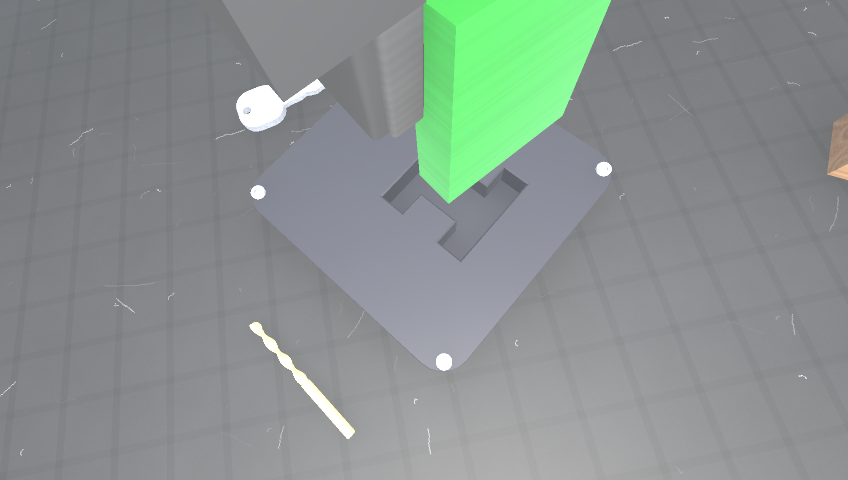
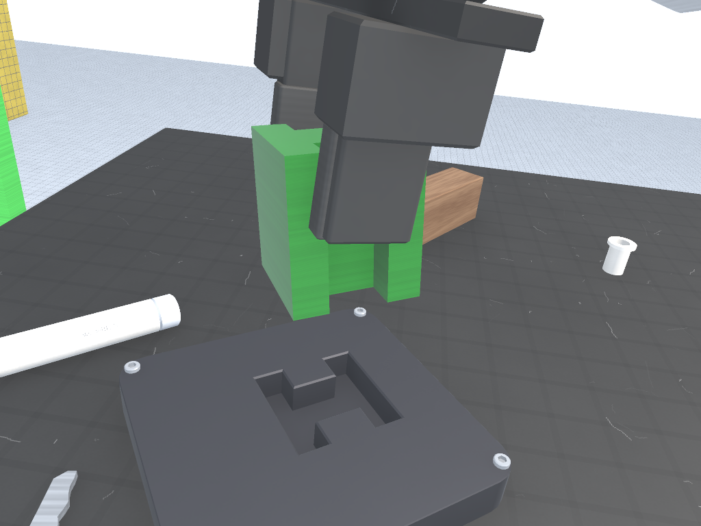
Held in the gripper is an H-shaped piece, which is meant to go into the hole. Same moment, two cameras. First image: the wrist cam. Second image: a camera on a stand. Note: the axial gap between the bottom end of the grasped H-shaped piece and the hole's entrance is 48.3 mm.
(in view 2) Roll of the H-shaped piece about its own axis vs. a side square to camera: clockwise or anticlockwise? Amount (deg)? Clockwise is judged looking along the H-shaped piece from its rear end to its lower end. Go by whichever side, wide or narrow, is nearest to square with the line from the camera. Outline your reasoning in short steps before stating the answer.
Across its lower end, its midline runs from (276, 290) to (392, 269)
Square to the camera, that would run from (274, 280) to (397, 278)
So it's rolled about 19° anticlockwise
Final answer: anticlockwise, 19 deg
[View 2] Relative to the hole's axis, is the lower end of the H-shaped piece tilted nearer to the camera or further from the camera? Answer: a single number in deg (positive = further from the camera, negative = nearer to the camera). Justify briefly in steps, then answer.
If it were straight, the H-shaped piece would be seen about 60° from end-on
It's seen about 63° from end-on
Its rear end leans 63 - 60 = 3° further from the camera, so its lower end points nearer to the camera
Final answer: -3
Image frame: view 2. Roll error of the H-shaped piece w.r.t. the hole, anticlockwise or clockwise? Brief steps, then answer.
Across its lower end, its midline runs from (276, 290) to (392, 269)
Matched to the hole, that would run from (279, 293) to (388, 266)
So it's rolled about 8° clockwise
Final answer: clockwise
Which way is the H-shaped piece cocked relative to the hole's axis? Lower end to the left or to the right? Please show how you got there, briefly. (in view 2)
Lower end at (336, 279)
10 mm back along its center line: (335, 250)
If it were straight, that would be at (338, 251)
The difference has a component of 2.9 px to the left
At about 3.28 px/mm, that's 2.9 / 3.28 = 0.9 mm
Its rear end leans asin(0.9 / 10) = 5° that way, so its lower end points to the right
Final answer: right
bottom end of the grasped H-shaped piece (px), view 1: (455, 111)
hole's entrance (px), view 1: (454, 189)
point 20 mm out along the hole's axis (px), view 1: (454, 164)
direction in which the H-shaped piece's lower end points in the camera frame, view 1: [0.04, 0.40, 0.92]
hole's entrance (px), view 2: (326, 396)
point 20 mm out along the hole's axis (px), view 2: (330, 351)
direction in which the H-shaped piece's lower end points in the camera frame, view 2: [0.00, 0.91, 0.42]
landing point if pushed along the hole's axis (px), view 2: (326, 396)
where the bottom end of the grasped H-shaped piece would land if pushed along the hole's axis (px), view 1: (454, 189)
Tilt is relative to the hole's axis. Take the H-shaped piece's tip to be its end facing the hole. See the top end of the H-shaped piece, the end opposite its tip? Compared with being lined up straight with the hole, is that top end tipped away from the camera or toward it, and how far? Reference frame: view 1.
Away from the camera, 6 degrees.
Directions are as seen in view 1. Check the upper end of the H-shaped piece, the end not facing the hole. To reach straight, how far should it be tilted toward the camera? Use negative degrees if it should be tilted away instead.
6°
